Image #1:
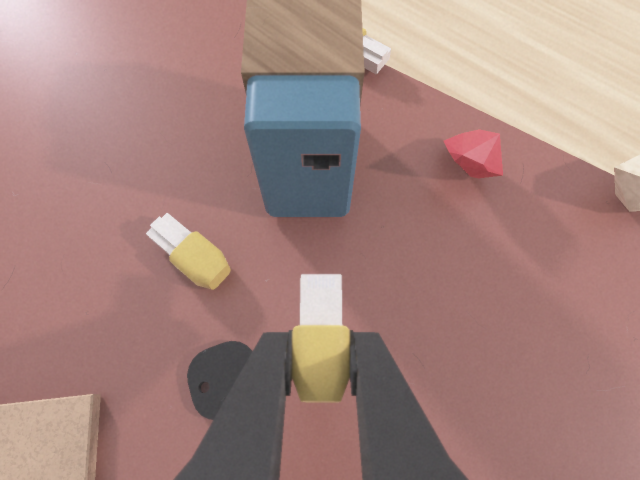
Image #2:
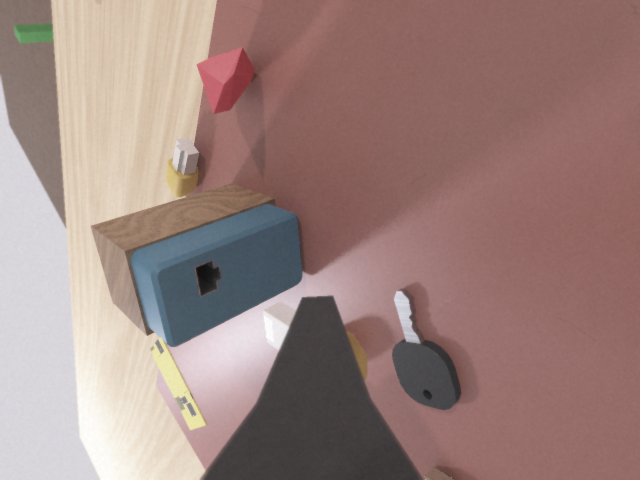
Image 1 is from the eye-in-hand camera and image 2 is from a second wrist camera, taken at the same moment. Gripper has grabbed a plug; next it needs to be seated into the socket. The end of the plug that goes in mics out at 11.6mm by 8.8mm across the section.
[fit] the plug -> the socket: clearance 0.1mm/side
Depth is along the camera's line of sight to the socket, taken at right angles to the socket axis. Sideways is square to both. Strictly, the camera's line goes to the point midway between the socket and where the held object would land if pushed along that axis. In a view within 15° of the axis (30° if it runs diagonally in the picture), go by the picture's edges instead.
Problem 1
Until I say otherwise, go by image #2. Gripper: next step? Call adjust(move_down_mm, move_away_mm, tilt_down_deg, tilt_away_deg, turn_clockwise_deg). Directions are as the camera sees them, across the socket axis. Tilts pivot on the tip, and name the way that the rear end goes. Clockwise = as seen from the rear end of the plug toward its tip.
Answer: adjust(0.0, 0.0, 0, 0, 0)
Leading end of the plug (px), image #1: (321, 277)
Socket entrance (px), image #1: (321, 160)
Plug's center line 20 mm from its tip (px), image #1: (320, 347)
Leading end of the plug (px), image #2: (273, 321)
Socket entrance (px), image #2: (206, 278)
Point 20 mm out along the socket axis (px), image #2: (237, 298)
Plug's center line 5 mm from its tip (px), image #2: (283, 327)
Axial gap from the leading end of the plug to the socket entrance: 39.5 mm
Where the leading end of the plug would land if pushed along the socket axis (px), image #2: (206, 278)
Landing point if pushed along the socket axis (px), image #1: (321, 160)
